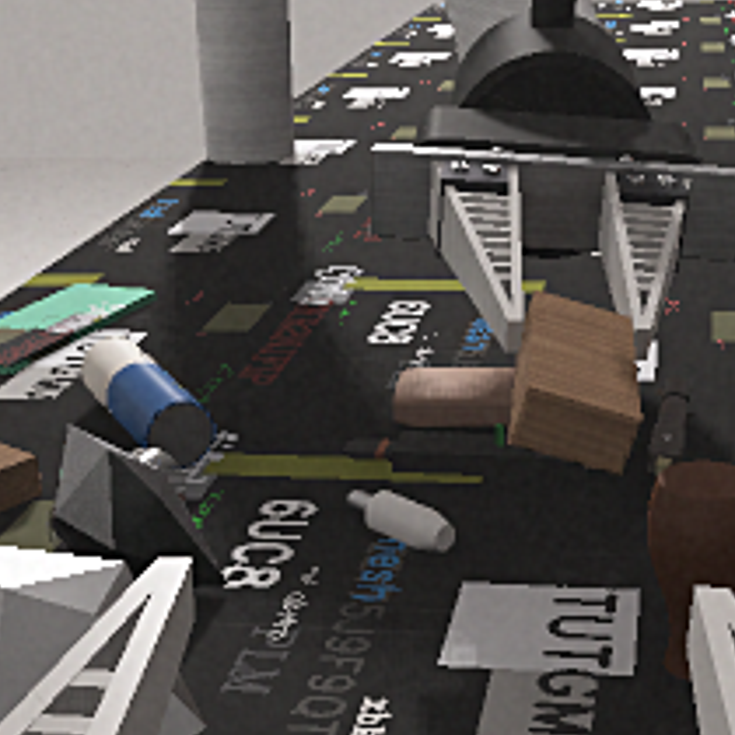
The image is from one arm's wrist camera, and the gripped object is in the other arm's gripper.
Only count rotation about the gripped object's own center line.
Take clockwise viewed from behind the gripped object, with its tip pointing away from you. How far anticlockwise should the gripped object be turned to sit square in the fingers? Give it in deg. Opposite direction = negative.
-12

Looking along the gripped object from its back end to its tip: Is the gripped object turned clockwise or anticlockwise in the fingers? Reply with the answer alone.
Anticlockwise

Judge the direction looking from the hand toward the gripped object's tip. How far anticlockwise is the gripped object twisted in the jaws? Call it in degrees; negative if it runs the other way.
+12
